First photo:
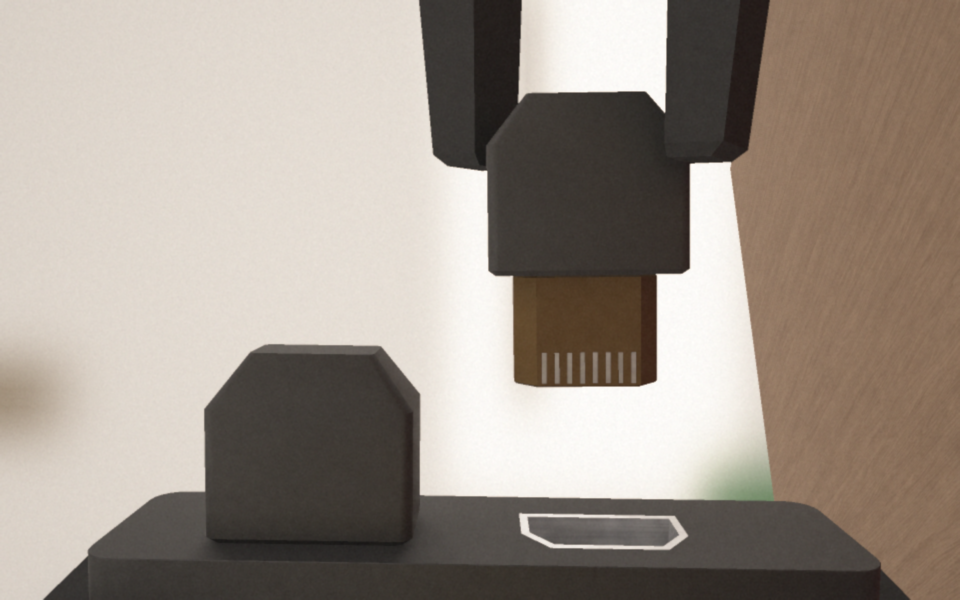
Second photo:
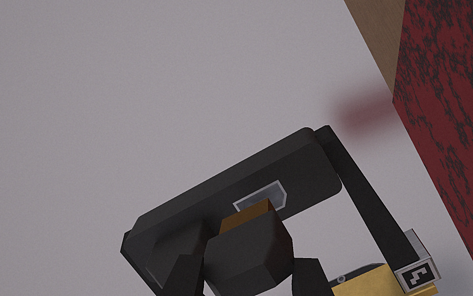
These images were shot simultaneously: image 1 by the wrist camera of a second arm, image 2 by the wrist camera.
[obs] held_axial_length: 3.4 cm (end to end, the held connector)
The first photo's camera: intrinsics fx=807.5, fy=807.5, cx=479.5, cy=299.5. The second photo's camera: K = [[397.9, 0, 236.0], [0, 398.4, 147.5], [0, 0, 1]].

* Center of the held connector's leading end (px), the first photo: (585,381)
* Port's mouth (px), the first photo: (603,531)
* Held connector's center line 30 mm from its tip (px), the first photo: (583,128)
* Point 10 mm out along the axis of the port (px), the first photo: (605,446)
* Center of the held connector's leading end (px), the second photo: (251,219)
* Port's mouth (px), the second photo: (262,203)
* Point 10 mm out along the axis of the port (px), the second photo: (262,216)
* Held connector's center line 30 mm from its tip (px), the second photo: (246,276)
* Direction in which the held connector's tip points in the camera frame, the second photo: [0.08, -0.32, 0.95]
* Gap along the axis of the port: 17 mm
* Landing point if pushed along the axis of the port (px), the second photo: (251,196)
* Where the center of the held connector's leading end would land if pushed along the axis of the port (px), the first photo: (581,517)
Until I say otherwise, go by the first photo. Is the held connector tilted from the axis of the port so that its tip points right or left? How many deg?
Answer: Right, 2°
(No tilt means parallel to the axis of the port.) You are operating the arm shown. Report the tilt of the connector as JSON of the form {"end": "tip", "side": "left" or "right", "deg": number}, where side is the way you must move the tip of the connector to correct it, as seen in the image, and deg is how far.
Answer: {"end": "tip", "side": "left", "deg": 2}
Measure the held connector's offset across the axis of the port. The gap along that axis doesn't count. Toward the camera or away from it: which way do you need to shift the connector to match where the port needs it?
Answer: Toward
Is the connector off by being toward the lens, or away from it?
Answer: Away from the lens, 4 mm.
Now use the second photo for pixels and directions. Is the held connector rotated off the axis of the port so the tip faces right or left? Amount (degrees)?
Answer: Right, 2°
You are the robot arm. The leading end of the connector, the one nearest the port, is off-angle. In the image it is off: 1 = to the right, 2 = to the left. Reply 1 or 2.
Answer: 1
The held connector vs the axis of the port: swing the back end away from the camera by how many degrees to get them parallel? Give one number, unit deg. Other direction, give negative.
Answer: 1
